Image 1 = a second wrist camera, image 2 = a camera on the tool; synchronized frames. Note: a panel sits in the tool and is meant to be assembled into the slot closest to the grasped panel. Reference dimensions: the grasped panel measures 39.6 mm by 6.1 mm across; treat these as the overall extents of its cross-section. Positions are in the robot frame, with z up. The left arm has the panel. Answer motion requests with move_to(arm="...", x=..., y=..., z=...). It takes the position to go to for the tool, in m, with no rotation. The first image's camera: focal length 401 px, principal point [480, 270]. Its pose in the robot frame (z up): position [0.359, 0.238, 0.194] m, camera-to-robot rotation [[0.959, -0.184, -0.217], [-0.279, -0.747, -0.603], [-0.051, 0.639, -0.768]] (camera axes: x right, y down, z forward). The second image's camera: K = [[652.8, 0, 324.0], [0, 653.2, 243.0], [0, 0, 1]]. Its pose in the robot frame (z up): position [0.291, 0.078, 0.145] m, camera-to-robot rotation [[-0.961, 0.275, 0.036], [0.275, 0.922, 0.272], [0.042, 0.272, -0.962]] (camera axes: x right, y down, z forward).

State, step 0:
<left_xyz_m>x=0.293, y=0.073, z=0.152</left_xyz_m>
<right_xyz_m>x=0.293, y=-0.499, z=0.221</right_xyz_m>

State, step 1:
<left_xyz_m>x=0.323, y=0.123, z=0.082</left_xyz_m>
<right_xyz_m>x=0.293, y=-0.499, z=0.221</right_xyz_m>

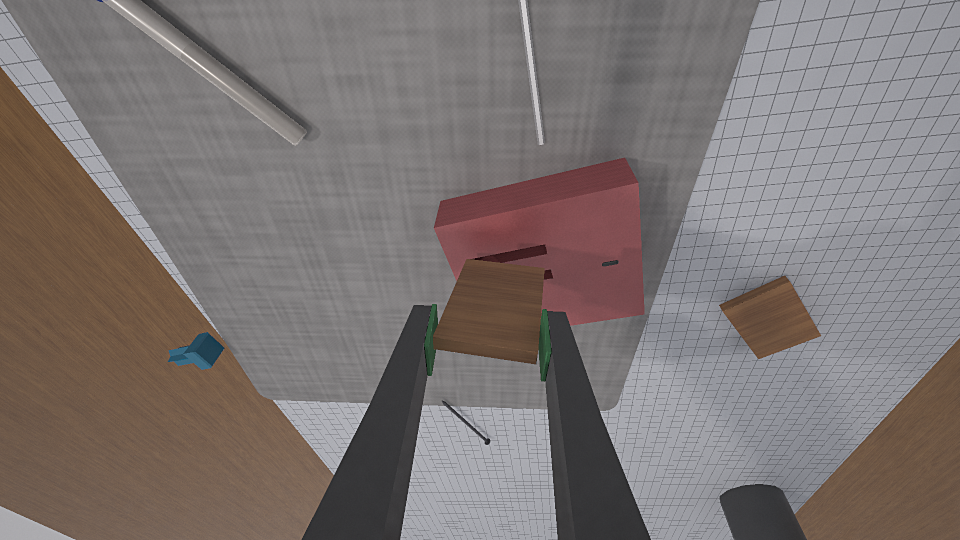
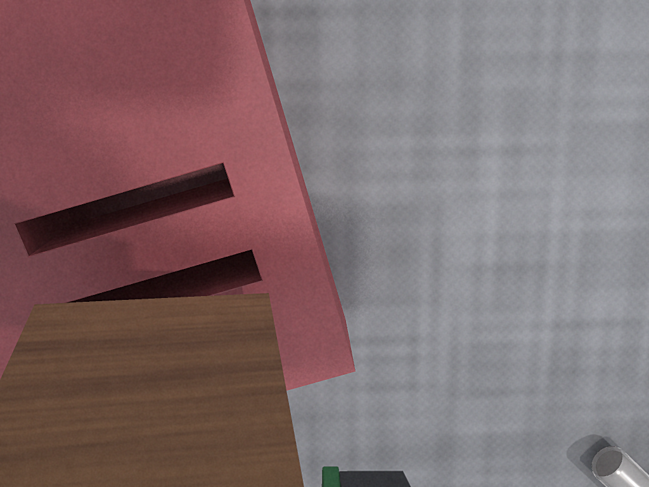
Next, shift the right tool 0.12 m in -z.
move_to(arm="right", x=0.293, y=-0.499, z=0.101)
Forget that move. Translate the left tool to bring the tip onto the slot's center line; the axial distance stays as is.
move_to(arm="left", x=0.325, y=0.122, z=0.082)
